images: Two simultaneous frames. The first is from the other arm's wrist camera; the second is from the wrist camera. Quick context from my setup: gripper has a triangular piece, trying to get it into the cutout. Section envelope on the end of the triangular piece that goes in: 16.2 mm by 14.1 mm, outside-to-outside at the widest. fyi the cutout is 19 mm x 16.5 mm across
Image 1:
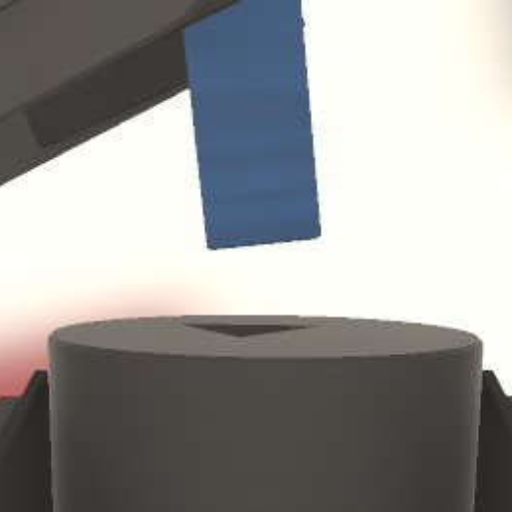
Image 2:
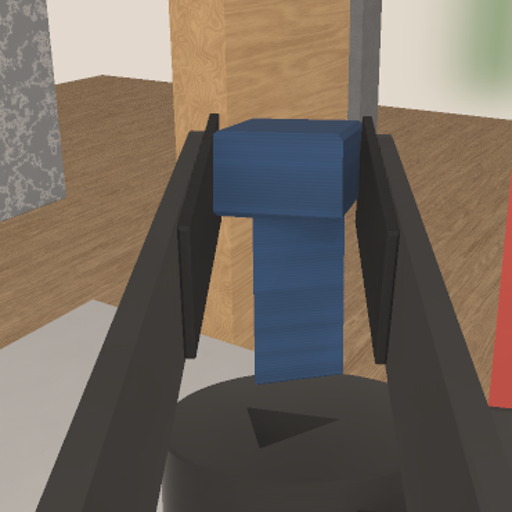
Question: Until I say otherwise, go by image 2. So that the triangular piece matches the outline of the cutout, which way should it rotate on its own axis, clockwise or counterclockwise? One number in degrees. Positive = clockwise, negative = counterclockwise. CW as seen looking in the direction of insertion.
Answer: -24
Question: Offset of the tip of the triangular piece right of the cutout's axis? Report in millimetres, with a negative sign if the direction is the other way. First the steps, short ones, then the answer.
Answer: Tip at (292, 369), cutout at (282, 424)
Gap along the axis ≈ 10.2 mm
Pushed straight in, it lands at (293, 423)
Its miss has a component of 11.3 px right
Scale that way ≈ 5.43 px/mm
Offset = 11.3 / 5.43 = 2.1 mm
Answer: 2.1
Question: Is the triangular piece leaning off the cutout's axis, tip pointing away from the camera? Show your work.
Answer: Tip at (292, 369)
30 mm back along its center line: (291, 209)
If it were straight, that would be at (289, 206)
The difference has a component of 2.2 px toward the camera
At about 0.64 px/mm, that's 2.2 / 0.64 = 3.4 mm
Its tail end leans asin(3.4 / 30) = 7° that way, so its tip points away from the camera
Answer: Yes
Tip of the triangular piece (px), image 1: (245, 246)
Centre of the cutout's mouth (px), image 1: (245, 328)
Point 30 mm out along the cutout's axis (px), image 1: (248, 77)
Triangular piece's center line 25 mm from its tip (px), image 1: (223, 29)
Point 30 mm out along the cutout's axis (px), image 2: (278, 263)
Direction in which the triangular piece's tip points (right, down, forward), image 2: [0.01, 0.98, 0.20]
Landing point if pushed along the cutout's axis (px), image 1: (245, 330)
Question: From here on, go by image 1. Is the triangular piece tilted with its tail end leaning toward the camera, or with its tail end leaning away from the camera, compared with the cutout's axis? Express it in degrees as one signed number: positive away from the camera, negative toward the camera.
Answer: 1
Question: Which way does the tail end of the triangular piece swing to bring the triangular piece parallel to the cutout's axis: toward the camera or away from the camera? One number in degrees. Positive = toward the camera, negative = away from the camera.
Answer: 1
